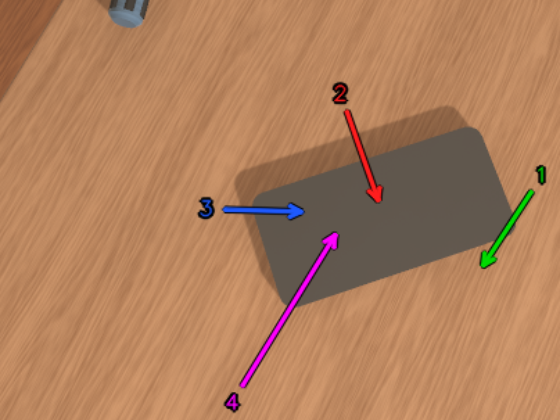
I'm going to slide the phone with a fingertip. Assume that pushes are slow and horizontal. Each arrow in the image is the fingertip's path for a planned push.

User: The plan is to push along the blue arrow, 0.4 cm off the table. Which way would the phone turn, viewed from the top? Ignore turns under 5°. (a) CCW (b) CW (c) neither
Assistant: c
